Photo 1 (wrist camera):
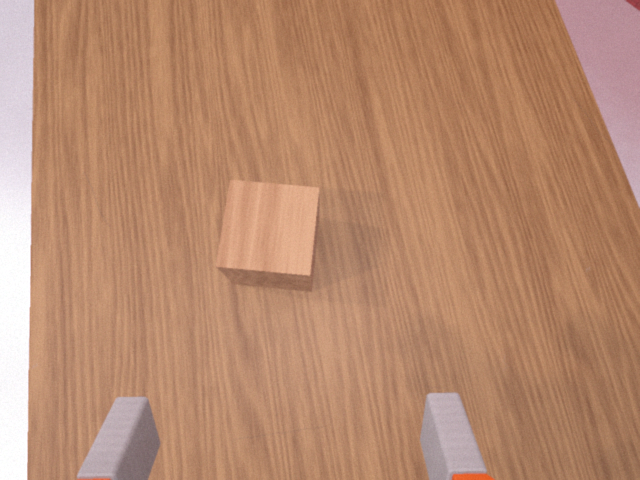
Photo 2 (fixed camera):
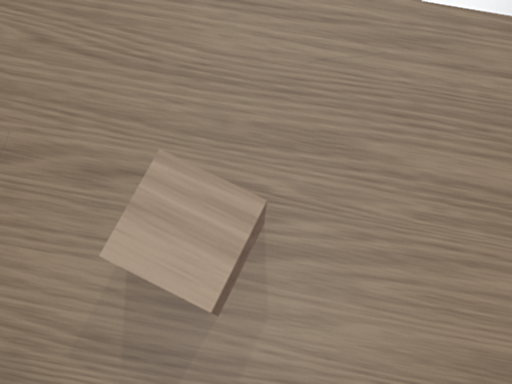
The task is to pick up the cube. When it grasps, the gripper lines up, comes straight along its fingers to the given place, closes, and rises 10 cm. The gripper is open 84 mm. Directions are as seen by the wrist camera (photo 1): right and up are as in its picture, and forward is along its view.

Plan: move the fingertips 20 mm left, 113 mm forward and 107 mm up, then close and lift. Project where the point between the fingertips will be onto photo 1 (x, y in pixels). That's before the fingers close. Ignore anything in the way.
[268, 151]

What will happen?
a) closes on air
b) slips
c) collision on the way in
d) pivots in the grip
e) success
a

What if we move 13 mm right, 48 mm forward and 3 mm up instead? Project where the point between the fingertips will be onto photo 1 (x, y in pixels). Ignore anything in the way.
[327, 366]

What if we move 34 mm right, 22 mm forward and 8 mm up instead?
[386, 374]

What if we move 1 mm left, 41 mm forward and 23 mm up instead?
[294, 320]

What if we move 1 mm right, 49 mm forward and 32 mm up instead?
[299, 297]

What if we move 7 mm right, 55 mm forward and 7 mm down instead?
[312, 383]

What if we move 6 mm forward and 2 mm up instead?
[290, 404]

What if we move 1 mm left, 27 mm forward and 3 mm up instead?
[292, 381]

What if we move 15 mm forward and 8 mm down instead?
[292, 425]
